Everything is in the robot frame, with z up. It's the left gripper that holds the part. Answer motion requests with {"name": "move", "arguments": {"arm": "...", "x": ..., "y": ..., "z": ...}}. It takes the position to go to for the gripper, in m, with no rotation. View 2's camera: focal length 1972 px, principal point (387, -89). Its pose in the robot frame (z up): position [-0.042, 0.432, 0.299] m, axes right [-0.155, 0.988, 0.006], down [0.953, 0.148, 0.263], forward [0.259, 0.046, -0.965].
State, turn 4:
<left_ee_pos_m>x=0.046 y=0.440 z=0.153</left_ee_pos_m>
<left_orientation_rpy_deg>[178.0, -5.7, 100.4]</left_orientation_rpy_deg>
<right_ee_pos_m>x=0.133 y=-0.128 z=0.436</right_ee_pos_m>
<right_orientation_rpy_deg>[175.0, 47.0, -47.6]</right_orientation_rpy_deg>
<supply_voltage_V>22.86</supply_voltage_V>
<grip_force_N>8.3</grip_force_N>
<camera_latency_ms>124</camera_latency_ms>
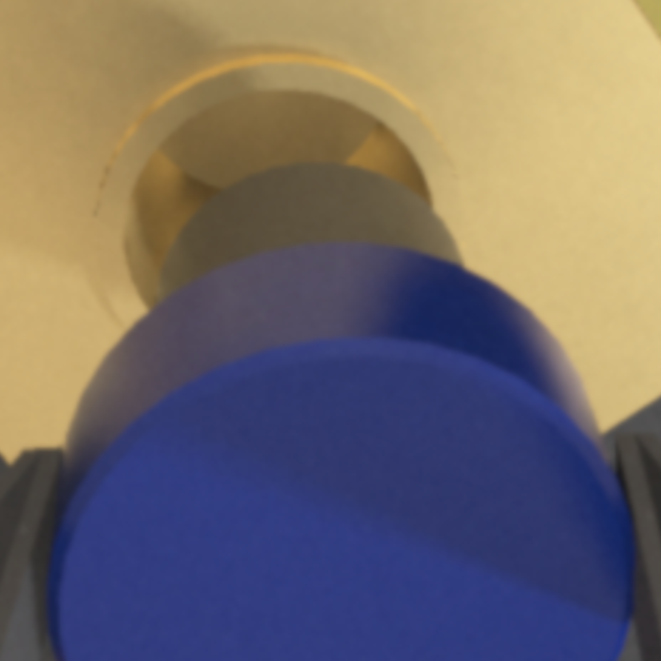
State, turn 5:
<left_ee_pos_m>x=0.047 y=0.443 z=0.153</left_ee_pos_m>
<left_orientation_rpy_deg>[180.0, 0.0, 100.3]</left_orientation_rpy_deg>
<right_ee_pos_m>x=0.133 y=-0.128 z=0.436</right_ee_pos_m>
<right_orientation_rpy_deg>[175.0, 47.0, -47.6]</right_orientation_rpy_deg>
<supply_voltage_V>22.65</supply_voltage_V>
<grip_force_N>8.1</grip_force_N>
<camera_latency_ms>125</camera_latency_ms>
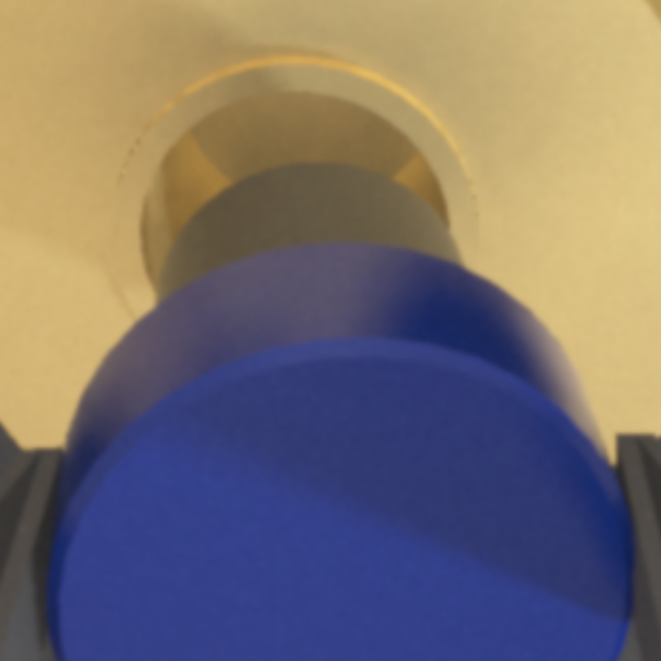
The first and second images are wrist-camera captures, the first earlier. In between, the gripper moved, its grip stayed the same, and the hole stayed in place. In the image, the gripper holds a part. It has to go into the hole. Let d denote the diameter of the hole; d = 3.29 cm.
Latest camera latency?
125 ms

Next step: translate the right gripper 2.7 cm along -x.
{"name": "move", "arguments": {"arm": "right", "x": 0.106, "y": -0.128, "z": 0.436}}

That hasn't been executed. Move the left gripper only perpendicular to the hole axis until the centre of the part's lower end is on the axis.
{"name": "move", "arguments": {"arm": "left", "x": 0.047, "y": 0.441, "z": 0.153}}
